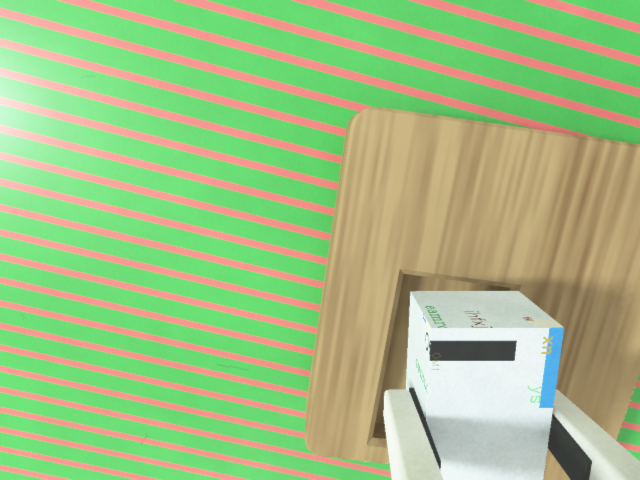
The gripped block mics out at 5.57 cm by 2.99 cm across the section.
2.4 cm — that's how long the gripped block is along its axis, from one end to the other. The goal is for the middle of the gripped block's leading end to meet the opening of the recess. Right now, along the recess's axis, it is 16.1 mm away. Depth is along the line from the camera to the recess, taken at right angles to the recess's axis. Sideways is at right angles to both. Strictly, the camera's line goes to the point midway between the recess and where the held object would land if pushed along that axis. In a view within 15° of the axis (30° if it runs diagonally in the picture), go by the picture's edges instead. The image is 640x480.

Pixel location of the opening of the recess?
(440, 369)
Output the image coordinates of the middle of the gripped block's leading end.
(457, 381)
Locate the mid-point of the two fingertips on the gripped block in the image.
(468, 400)
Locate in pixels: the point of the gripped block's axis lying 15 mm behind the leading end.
(474, 412)
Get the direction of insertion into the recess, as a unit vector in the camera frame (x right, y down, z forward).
[0.00, -0.24, 0.97]
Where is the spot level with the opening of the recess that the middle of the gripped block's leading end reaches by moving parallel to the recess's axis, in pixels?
(442, 354)
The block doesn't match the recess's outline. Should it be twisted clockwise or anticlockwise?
clockwise
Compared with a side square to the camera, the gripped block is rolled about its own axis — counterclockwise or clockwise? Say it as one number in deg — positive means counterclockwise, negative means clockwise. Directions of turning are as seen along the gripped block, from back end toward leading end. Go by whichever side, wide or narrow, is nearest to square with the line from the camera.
-29.3
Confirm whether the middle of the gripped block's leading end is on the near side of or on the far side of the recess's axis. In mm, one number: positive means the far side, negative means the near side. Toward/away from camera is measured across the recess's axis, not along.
-4.6
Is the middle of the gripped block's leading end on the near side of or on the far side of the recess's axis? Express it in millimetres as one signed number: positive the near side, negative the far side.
+4.6
